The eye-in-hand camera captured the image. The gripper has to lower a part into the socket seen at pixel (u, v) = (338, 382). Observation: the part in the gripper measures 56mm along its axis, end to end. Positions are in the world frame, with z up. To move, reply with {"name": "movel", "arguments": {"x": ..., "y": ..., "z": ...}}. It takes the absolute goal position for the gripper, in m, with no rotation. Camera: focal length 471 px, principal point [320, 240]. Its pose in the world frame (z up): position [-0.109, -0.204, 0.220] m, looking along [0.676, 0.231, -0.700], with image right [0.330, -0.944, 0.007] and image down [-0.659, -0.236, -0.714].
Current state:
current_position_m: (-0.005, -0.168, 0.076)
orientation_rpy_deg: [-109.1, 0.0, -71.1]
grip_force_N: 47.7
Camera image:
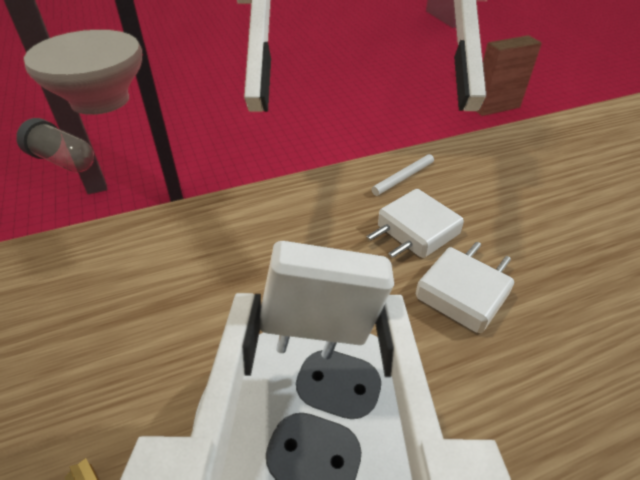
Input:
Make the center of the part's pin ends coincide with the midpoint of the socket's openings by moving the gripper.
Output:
{"name": "movel", "arguments": {"x": -0.004, "y": -0.183, "z": 0.060}}
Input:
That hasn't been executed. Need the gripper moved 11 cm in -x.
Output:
{"name": "movel", "arguments": {"x": -0.115, "y": -0.168, "z": 0.076}}
